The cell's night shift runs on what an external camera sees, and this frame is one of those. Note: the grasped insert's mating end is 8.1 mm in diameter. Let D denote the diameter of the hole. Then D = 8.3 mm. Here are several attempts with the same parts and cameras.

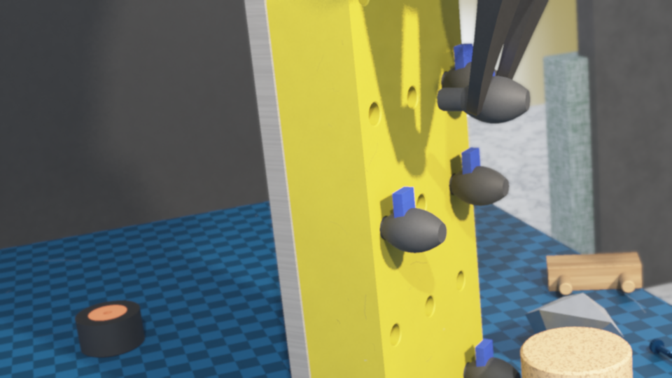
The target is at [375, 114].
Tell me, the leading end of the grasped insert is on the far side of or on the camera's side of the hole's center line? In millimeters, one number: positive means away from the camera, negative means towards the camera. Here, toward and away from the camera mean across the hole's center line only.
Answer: 7.7

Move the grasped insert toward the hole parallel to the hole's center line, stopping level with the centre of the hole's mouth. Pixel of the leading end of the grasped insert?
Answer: [386, 98]

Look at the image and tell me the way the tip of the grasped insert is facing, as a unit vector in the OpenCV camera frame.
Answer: [-0.91, -0.05, 0.41]

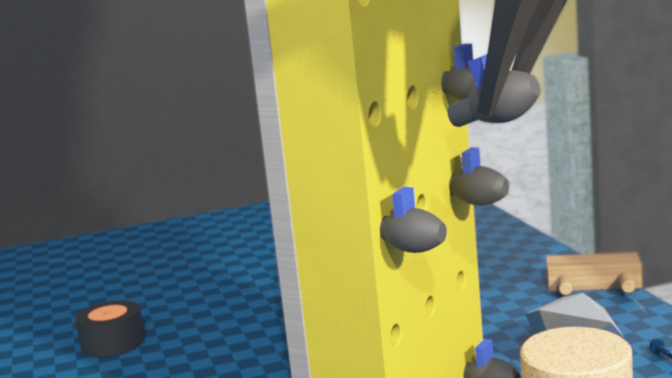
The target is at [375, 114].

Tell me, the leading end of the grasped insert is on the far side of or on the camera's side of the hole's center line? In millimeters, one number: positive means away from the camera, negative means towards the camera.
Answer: -5.2

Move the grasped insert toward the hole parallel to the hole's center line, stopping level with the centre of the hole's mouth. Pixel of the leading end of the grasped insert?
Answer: [367, 115]

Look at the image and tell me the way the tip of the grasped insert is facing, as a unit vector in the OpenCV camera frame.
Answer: [-0.77, 0.28, 0.58]

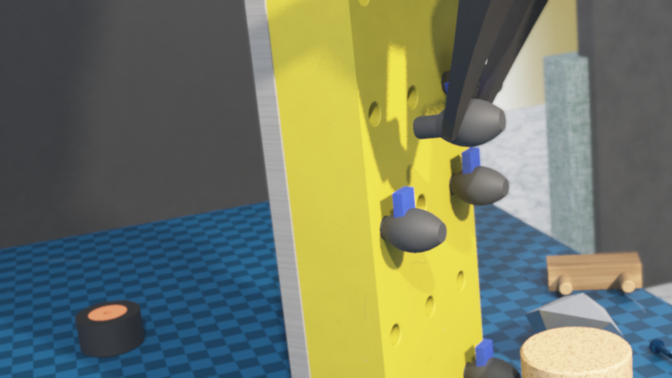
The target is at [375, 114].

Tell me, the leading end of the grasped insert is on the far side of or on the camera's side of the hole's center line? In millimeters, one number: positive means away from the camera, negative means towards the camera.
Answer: 0.4

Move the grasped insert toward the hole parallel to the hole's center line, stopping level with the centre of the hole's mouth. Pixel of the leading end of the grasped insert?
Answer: [375, 127]

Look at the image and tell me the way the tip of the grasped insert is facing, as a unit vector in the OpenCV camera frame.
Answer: [-0.88, 0.06, 0.47]

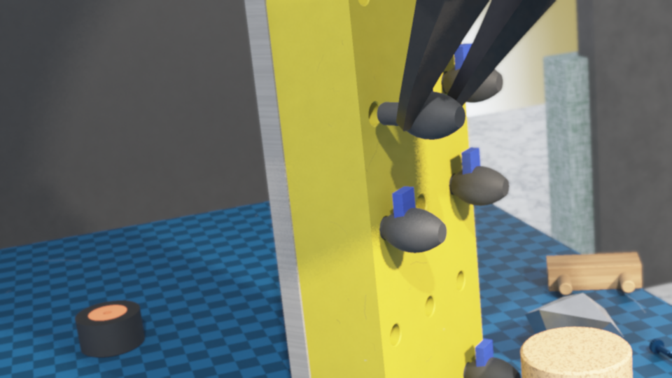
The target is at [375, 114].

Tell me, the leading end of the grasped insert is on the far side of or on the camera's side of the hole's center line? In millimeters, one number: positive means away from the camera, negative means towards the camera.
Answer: -4.8

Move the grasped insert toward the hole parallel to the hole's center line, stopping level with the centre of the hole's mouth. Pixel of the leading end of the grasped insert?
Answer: [368, 113]

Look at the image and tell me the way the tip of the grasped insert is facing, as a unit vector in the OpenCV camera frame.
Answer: [-0.80, -0.08, 0.60]

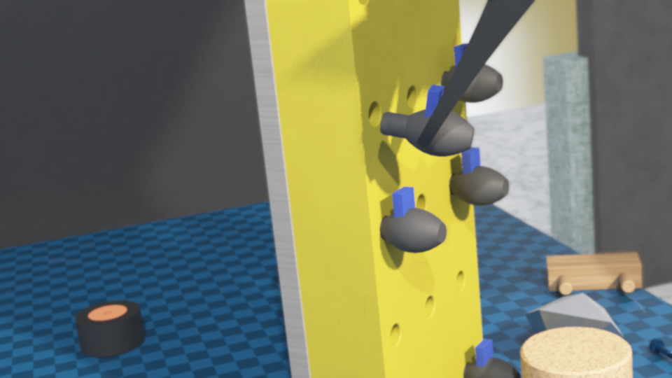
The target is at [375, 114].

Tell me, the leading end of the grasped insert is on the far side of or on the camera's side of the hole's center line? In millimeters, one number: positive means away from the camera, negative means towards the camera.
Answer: -9.8

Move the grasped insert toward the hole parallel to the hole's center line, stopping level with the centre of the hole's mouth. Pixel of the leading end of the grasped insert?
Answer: [360, 122]

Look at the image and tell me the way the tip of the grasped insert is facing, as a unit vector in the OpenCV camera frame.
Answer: [-0.96, -0.18, 0.21]
